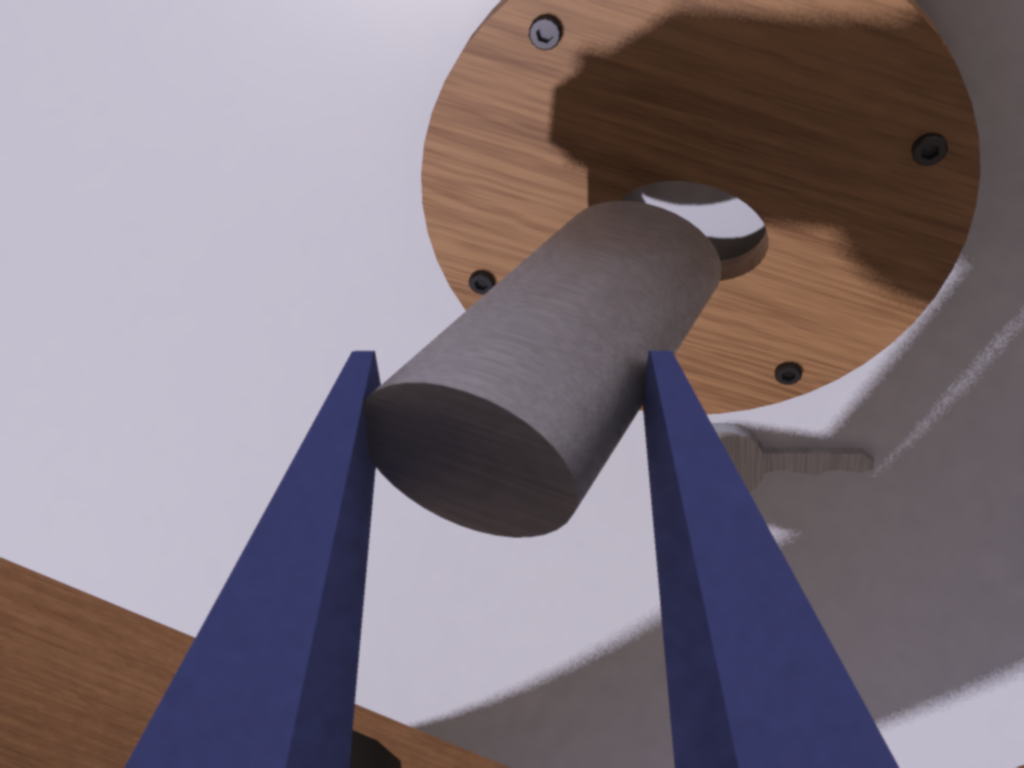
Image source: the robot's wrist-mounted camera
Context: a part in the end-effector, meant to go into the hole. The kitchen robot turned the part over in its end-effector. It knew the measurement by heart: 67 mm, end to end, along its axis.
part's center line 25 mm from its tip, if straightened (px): (628, 345)
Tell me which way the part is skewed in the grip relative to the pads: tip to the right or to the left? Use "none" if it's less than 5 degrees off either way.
right
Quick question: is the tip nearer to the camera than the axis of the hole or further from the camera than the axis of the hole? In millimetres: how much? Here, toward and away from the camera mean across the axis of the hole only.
nearer, 4.3 mm
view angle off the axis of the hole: 32 degrees
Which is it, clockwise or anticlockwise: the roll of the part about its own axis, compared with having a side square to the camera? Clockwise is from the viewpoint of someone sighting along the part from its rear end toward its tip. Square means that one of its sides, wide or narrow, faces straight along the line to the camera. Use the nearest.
anticlockwise
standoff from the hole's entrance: 15.9 mm
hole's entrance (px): (689, 233)
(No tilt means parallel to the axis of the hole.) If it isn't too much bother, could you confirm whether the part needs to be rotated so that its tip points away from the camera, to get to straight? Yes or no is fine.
No
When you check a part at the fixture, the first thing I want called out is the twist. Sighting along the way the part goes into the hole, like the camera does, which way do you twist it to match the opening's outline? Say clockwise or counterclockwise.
clockwise
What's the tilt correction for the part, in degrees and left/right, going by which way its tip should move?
15° left
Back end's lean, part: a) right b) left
b
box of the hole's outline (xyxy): [612, 181, 767, 281]
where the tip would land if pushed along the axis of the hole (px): (645, 211)
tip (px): (639, 257)
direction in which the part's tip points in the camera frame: [0.43, -0.47, 0.77]
